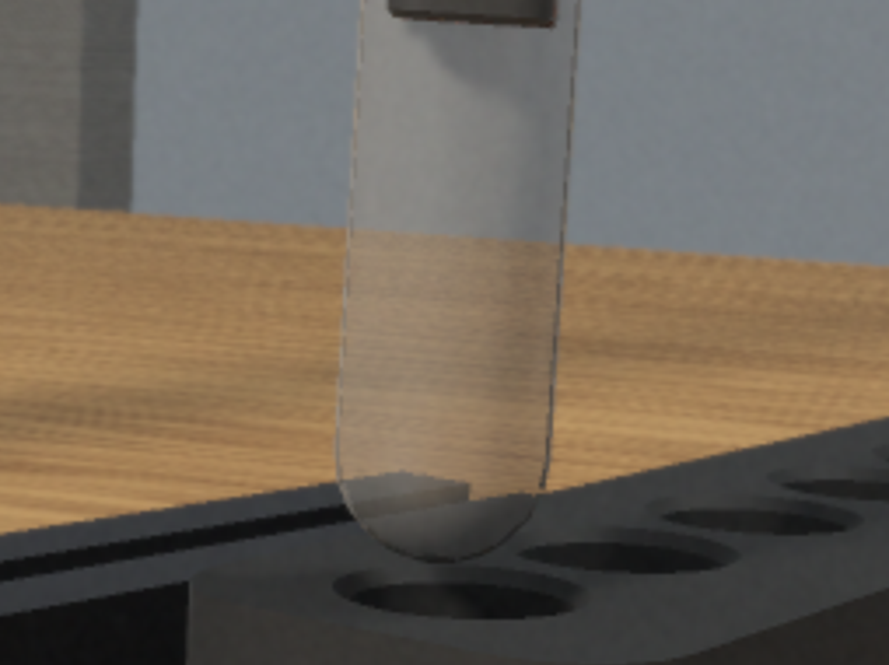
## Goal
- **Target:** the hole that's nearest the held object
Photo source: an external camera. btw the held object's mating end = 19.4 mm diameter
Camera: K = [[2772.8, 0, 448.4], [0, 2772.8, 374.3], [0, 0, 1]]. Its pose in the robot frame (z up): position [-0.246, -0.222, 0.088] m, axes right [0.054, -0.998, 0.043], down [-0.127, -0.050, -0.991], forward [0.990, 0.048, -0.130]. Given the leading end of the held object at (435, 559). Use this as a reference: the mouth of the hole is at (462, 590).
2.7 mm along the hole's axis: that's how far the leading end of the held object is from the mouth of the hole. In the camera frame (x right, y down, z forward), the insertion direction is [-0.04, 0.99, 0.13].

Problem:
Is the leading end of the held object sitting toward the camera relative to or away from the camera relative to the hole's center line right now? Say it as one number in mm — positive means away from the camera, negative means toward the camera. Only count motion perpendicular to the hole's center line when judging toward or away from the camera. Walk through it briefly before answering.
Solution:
Tip at (435, 559), hole at (462, 590)
Gap along the axis ≈ 2.7 mm
Pushed straight in, it lands at (434, 589)
Its miss has a component of 0.6 px away from the camera
Scale that way ≈ 2.29 px/mm
Offset = 0.6 / 2.29 = 0.3 mm
=> 0.3

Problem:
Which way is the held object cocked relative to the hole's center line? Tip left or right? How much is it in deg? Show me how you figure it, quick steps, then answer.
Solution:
Tip at (435, 559)
30 mm back along its center line: (456, 227)
If it were straight, that would be at (450, 227)
The difference has a component of 6.7 px right
At about 11.27 px/mm, that's 6.7 / 11.27 = 0.6 mm
Its rear end leans asin(0.6 / 30) = 1° that way, so its tip points left
=> left, 1°

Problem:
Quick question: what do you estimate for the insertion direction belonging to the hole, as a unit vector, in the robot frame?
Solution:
[0.00, 0.00, -1.00]

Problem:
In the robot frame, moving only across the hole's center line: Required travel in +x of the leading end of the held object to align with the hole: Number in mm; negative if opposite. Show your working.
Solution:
Move right ≈ 2.5 mm, along [0.04, -1.00, 0.00]
Move away from the camera ≈ -0.3 mm, along [1.00, 0.04, 0.00]
x: 2.5 × 0.04 + -0.3 × 1.0 = -0.2 mm
=> -0.2

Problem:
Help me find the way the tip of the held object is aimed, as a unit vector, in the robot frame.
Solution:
[-0.01, 0.02, -1.00]

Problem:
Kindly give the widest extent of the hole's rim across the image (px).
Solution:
229 px

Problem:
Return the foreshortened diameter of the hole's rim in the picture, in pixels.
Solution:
47 px

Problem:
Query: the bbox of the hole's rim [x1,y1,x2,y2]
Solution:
[347, 567, 576, 615]

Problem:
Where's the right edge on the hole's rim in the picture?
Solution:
(577, 595)

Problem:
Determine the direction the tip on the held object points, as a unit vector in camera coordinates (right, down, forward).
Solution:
[-0.06, 0.99, 0.12]

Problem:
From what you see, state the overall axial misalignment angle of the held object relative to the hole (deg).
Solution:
1°
